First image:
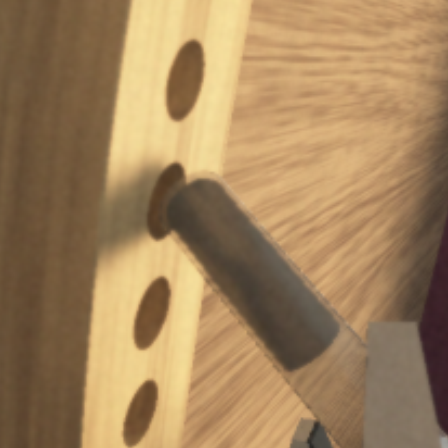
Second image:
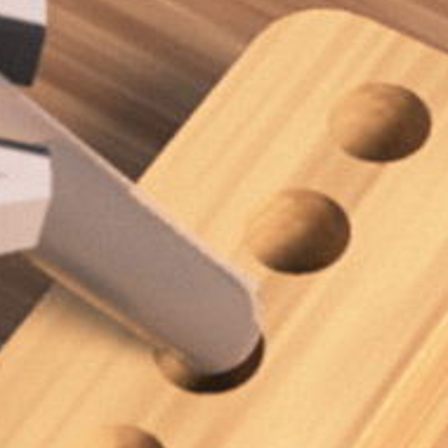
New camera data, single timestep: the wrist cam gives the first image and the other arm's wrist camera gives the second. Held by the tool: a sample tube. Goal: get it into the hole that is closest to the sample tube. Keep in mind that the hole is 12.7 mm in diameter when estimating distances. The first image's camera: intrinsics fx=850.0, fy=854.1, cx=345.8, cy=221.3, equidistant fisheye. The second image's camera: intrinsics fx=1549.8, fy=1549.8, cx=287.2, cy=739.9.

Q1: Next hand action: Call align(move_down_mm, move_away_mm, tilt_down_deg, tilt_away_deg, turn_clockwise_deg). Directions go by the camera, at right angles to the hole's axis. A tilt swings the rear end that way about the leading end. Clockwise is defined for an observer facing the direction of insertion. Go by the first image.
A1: align(1.6, -0.6, -29, 14, 0)
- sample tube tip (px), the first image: (188, 196)
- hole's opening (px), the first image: (167, 201)
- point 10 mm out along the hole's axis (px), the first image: (224, 218)
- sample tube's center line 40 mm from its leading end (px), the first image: (348, 390)
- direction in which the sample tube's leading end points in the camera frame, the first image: [-0.62, -0.67, 0.41]
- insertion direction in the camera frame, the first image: [-0.94, -0.26, 0.21]
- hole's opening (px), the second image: (209, 347)
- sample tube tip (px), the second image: (222, 327)
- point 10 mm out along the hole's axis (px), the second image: (204, 290)
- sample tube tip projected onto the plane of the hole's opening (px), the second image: (223, 343)
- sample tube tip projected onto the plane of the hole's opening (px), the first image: (171, 192)

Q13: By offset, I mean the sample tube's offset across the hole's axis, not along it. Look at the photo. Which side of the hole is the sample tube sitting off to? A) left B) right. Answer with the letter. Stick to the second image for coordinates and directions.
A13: B

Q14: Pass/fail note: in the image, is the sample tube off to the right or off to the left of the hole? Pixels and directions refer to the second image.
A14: Off to the right

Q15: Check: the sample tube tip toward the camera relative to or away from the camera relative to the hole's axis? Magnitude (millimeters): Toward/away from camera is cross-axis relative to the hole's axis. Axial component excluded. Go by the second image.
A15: 0 mm
